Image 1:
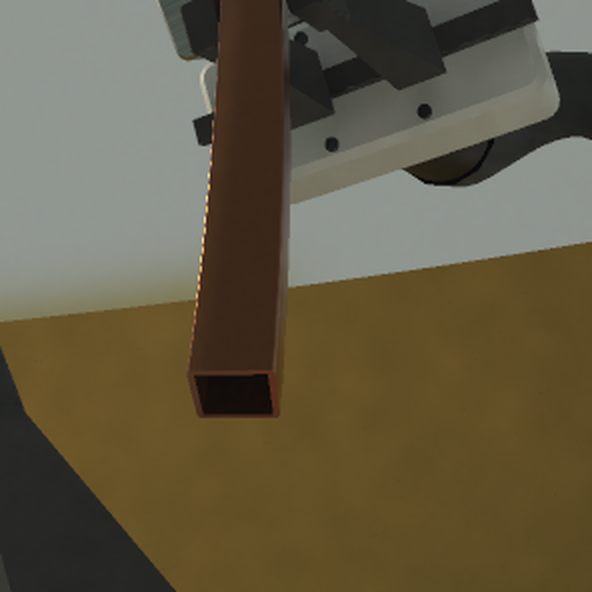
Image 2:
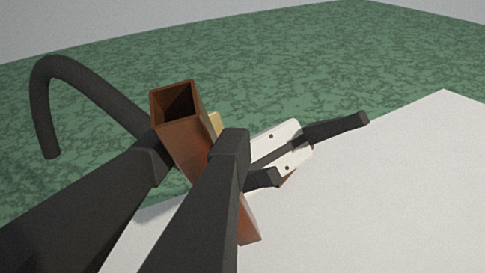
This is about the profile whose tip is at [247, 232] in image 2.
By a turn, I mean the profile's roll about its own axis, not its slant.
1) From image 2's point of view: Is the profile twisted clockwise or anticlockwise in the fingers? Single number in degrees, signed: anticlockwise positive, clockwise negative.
+20
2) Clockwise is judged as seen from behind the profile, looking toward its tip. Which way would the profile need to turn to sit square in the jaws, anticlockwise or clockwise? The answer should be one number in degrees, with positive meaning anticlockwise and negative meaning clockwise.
-20
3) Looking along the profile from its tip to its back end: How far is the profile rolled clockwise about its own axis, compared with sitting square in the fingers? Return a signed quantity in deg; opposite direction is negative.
+20
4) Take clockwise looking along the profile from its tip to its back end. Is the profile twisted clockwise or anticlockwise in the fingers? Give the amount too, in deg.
20 degrees clockwise
